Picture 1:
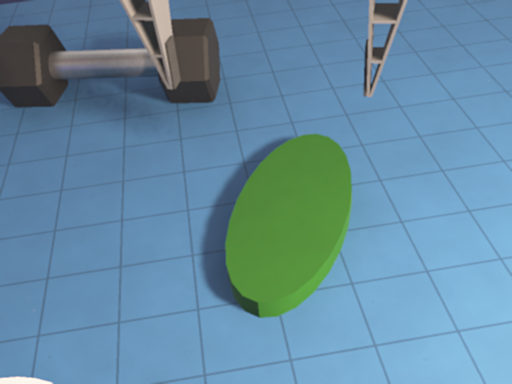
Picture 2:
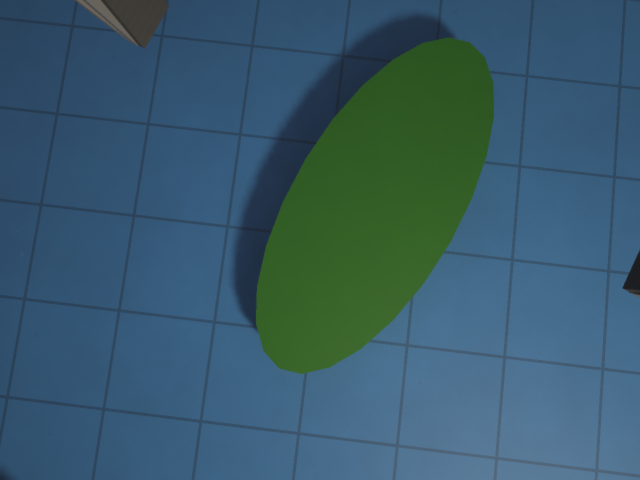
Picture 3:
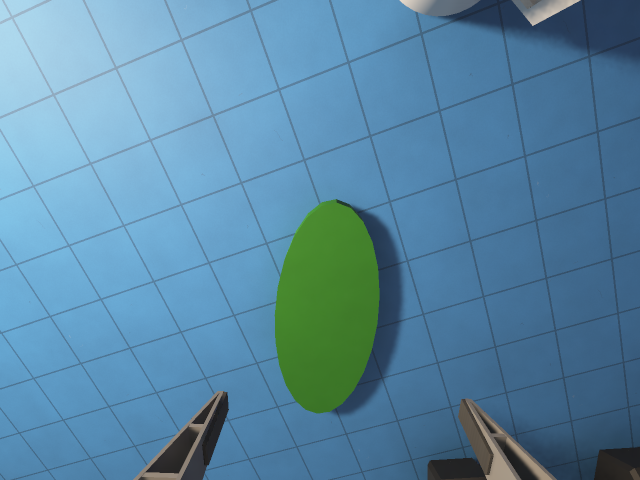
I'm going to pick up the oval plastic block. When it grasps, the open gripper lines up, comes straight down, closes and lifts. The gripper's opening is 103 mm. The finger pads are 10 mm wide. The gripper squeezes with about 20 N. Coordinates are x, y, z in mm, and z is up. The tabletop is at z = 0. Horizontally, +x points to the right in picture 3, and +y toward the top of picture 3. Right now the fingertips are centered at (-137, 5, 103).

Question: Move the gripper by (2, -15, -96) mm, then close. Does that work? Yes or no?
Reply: Yes
